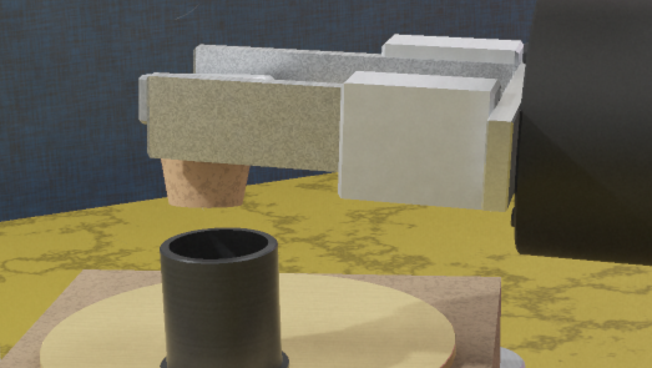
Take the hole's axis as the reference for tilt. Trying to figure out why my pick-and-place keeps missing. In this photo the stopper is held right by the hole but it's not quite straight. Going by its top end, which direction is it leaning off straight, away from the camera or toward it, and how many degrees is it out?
Away from the camera, 9°
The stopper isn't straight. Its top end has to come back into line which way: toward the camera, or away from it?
toward
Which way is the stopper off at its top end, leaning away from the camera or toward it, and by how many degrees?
Away from the camera, 9°
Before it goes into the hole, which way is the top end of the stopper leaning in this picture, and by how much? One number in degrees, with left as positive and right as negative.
-3°
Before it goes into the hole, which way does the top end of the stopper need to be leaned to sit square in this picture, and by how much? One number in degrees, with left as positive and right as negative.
3°
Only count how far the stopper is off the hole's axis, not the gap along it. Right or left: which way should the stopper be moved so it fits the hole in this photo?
right
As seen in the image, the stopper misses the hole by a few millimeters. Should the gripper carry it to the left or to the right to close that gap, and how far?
To the right, 2.9 mm
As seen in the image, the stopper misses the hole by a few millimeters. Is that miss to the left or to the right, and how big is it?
To the left, 2.9 mm
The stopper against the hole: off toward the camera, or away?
away
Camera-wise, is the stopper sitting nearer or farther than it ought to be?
farther
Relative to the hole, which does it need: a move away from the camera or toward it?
toward
